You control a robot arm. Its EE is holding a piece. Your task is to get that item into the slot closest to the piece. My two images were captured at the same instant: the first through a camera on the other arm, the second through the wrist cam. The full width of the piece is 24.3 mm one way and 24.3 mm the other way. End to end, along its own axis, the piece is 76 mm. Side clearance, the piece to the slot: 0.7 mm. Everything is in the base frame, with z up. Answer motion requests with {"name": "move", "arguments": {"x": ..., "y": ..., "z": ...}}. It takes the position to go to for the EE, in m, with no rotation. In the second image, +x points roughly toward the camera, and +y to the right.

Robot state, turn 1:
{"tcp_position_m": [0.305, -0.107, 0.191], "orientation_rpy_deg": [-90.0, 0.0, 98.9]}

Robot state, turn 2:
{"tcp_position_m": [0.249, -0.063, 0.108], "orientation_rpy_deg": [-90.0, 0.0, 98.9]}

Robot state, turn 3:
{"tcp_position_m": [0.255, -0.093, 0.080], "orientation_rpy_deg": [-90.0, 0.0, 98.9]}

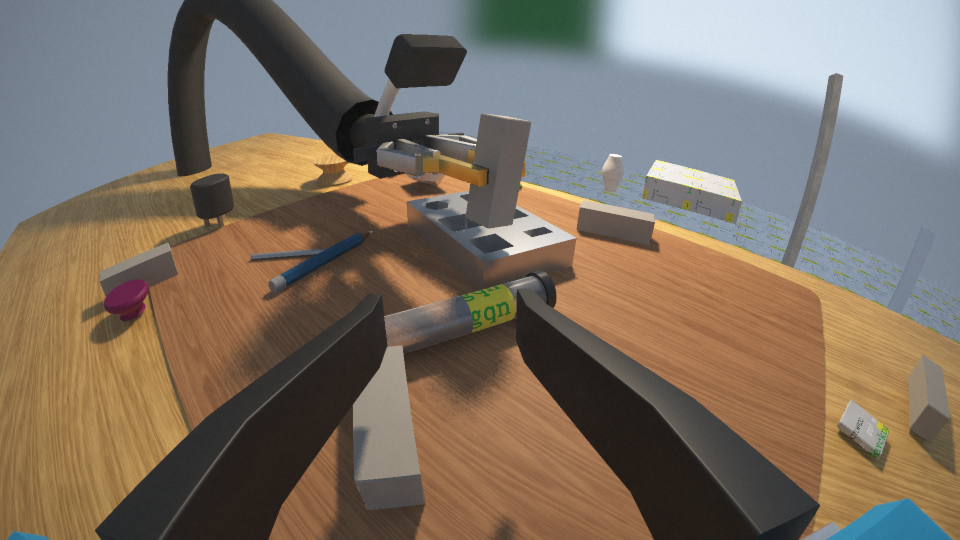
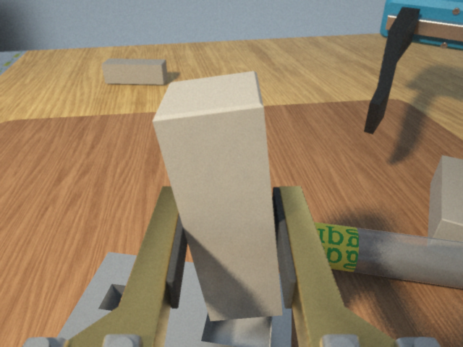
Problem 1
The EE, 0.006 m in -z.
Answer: {"name": "move", "arguments": {"x": 0.255, "y": -0.093, "z": 0.074}}
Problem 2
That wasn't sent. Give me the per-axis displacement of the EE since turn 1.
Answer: [-0.050, 0.014, -0.111]
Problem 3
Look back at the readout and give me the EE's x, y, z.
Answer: [0.255, -0.093, 0.080]
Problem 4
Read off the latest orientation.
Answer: [-90.0, 0.0, 98.9]
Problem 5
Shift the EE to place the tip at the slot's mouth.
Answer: {"name": "move", "arguments": {"x": 0.254, "y": -0.095, "z": 0.063}}
